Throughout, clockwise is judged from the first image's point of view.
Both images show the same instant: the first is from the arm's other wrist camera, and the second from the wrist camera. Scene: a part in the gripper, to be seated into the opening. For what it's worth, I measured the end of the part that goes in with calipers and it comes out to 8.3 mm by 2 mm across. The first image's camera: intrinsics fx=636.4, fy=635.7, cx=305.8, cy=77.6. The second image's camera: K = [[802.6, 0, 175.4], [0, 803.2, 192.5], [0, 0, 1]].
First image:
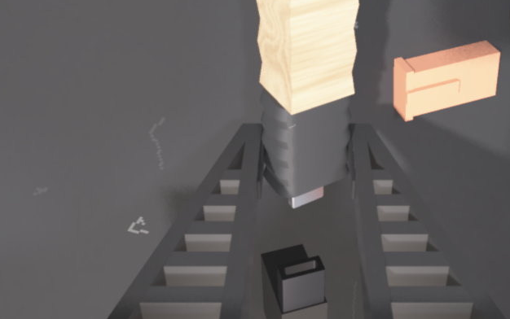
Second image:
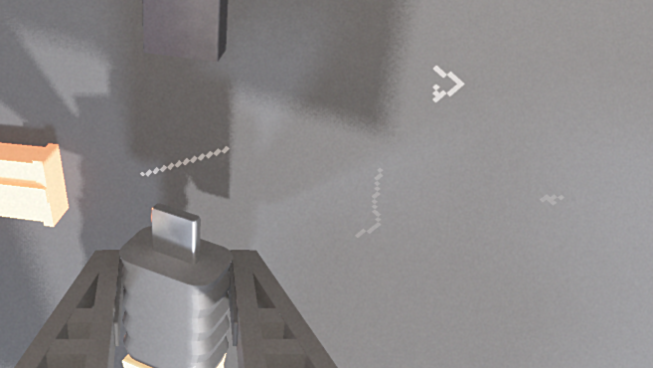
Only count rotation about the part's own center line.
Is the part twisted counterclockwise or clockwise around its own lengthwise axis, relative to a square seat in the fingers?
counterclockwise

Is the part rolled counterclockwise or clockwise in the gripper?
counterclockwise
